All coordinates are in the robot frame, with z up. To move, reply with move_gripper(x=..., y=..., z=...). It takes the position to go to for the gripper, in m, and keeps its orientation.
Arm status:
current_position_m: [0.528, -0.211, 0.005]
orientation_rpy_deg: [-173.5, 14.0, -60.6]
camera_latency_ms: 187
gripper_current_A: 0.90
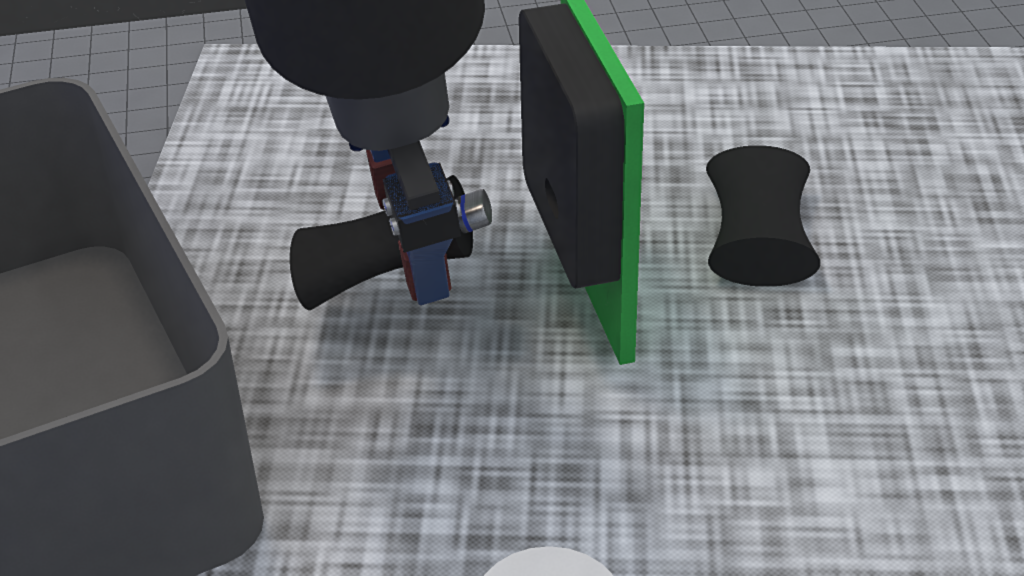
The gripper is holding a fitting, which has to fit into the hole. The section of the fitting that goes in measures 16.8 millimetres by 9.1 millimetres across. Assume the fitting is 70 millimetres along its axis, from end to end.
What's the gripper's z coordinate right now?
0.005

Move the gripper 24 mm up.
move_gripper(x=0.528, y=-0.211, z=0.029)
